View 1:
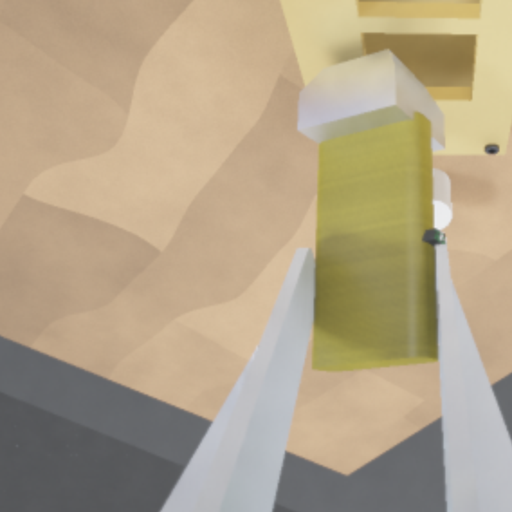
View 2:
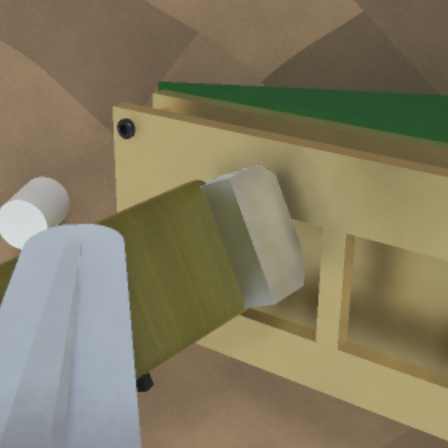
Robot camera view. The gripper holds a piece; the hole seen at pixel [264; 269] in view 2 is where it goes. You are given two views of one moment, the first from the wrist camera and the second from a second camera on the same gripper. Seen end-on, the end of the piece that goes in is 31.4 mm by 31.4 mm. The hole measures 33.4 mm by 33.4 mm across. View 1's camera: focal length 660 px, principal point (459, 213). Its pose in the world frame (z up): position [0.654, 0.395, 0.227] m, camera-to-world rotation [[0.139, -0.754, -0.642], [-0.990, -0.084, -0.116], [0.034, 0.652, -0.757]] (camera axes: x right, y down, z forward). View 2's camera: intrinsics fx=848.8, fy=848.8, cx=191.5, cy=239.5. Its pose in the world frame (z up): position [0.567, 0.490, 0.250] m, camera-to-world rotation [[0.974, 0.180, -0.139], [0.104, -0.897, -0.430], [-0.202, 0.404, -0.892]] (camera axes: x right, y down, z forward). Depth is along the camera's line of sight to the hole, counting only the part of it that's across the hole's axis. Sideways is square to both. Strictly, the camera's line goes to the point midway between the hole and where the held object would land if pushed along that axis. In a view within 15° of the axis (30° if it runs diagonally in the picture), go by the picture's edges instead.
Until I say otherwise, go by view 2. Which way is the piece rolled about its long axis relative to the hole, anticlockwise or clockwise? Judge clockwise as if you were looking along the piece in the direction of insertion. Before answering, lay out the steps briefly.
Across its tip, its midline runs from (244, 184) to (273, 262)
Matched to the hole, that would run from (259, 184) to (258, 261)
So it's rolled about 26° anticlockwise
Final answer: anticlockwise
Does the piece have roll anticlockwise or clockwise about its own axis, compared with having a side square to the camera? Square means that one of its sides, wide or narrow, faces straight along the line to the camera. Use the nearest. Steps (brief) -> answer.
Across its tip, its midline runs from (244, 184) to (273, 262)
Square to the camera, that would run from (238, 186) to (278, 260)
So it's rolled about 11° clockwise
Final answer: clockwise
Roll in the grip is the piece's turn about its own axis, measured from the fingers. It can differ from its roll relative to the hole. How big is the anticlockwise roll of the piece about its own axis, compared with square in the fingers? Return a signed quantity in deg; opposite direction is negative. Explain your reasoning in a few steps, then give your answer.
Across its tip, its midline runs from (244, 184) to (273, 262)
Square in the fingers, that would run from (259, 184) to (258, 261)
So it's rolled about 26° anticlockwise
Final answer: 26
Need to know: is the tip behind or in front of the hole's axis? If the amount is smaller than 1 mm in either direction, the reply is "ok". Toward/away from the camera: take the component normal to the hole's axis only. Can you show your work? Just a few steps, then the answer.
View 2: tip at (258, 223), hole at (264, 269)
View 1: tip at (374, 76), hole at (420, 69)
Let g be the gap along the axis, d the offset away from view 2's camera, and s the offset downward in view 2
s ≈ -11.1 mm
In view 2 it looks -5.4 mm out along the axis: 0.64 g + 0.77 d + 0.03 s = -5.4
In view 1 it looks -14.0 mm across the axis (right is positive): 0.67 d + 0.74 s = -14.0
Solving: g = 2.5 mm, d = -8.6 mm
Final answer: in front
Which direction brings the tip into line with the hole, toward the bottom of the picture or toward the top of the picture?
down
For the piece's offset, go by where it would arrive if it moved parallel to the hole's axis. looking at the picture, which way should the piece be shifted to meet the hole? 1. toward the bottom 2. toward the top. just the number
1
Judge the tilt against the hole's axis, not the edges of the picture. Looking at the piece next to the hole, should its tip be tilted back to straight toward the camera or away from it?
Its tip should be tilted back away from the camera.
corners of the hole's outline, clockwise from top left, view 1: (360, 32), (478, 34), (471, 100), (370, 99)
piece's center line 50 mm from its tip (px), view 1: (374, 233)
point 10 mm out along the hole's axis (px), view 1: (420, 97)
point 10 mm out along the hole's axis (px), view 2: (244, 283)
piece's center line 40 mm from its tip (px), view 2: (152, 279)
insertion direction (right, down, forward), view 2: [0.60, -0.33, 0.73]
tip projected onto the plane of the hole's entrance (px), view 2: (263, 220)
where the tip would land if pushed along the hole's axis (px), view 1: (374, 70)
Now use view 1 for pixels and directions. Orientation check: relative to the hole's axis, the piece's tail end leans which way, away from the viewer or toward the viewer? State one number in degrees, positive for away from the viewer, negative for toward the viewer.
5
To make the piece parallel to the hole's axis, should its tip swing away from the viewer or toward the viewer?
away
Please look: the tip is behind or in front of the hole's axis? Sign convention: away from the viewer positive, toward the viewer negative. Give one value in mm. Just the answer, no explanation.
1.7
